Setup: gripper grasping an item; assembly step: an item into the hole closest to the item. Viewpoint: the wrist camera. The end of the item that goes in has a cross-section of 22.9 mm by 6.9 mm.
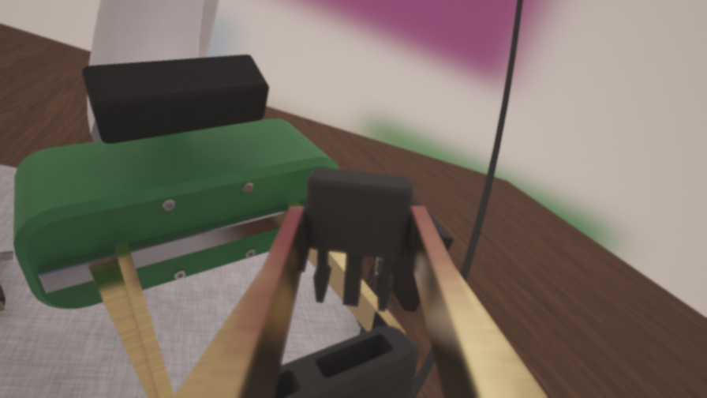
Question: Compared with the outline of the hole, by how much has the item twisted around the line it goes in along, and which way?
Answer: Clockwise, 37°.

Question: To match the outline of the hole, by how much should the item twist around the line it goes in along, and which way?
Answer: Anticlockwise, 37°.

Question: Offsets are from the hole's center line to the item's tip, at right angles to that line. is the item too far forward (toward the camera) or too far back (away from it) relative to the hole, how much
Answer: too far back, 6.0 mm

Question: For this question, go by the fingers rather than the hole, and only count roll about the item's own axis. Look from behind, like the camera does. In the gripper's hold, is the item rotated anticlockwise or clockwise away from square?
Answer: It's rotated clockwise by 7 degrees.

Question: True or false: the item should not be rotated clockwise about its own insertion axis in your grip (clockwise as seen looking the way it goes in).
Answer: True

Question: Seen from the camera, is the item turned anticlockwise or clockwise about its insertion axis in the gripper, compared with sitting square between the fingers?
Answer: Clockwise

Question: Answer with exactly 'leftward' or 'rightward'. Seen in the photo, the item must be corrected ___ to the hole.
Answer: rightward

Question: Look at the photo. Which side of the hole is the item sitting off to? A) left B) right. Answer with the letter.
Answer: A
